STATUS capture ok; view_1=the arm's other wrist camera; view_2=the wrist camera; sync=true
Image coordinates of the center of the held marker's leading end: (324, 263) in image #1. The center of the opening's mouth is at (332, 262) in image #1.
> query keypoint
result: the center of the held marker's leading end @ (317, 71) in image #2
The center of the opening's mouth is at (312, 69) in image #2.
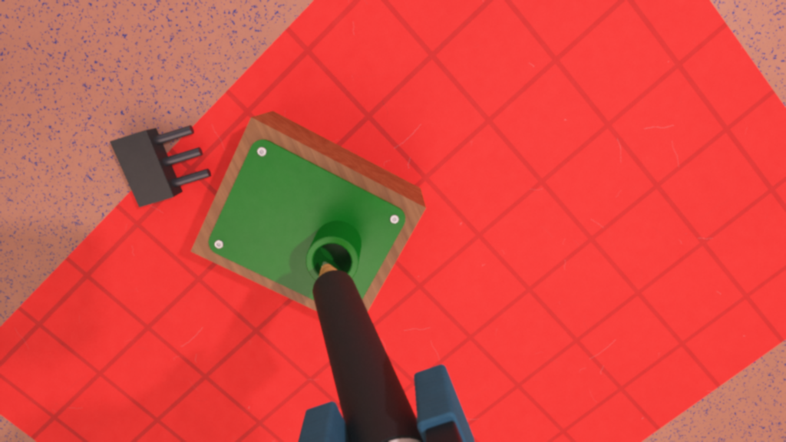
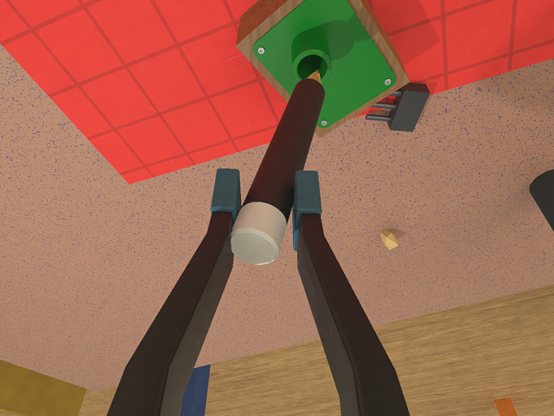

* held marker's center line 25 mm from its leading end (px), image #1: (332, 285)
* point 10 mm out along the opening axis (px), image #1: (329, 270)
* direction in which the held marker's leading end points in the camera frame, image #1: [-0.24, -0.27, 0.93]
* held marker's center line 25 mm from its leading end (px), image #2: (310, 90)
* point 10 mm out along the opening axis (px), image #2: (313, 78)
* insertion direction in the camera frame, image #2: [0.00, -0.74, 0.67]
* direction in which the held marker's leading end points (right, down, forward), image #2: [0.22, -0.65, 0.72]
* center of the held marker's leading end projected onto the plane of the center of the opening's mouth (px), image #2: (317, 70)
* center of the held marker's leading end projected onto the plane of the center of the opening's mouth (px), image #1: (324, 263)
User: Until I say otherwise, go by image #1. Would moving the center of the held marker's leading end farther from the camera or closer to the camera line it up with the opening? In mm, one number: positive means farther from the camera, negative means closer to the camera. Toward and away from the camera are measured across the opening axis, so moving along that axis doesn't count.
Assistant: -1
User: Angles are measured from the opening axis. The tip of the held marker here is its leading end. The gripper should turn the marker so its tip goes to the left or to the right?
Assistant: So the tip goes to the right.
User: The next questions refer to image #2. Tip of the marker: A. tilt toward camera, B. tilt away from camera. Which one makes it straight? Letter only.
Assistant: A
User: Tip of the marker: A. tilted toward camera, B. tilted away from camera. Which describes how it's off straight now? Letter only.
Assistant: B
